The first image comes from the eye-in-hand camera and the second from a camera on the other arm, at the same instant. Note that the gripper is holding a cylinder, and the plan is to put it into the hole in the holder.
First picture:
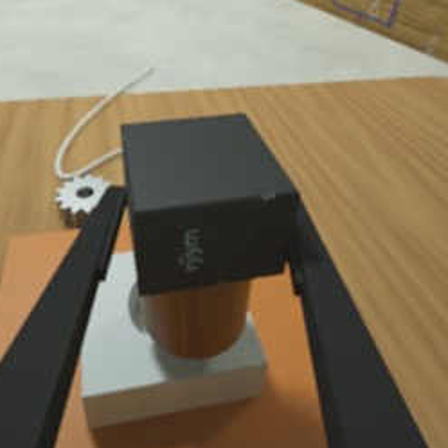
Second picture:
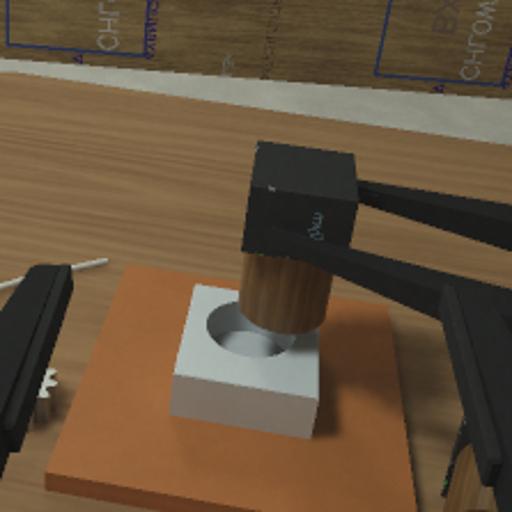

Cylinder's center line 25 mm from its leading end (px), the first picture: (195, 246)
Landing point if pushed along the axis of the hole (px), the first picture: (192, 326)
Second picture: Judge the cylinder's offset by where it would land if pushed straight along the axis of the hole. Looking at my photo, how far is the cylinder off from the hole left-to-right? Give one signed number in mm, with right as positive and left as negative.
+9.3 mm
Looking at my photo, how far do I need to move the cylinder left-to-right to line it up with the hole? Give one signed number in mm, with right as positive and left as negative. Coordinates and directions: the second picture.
-9.3 mm
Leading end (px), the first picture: (193, 306)
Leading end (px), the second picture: (281, 306)
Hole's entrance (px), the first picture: (176, 300)
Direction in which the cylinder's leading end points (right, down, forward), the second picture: [-0.09, 0.89, 0.44]
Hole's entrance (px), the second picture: (250, 328)
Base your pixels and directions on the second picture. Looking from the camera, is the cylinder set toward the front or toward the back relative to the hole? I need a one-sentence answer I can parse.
It is set toward the back.
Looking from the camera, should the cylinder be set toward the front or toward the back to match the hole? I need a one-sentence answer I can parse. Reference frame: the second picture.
It should be set toward the front.
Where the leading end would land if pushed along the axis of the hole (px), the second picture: (277, 327)
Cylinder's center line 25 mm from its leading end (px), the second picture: (292, 245)
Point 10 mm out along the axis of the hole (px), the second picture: (254, 304)
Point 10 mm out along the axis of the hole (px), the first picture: (177, 279)
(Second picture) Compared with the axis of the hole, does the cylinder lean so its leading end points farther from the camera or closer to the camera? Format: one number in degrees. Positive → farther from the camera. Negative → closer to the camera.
1
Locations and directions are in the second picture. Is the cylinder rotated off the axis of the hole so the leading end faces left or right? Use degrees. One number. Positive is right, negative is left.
0
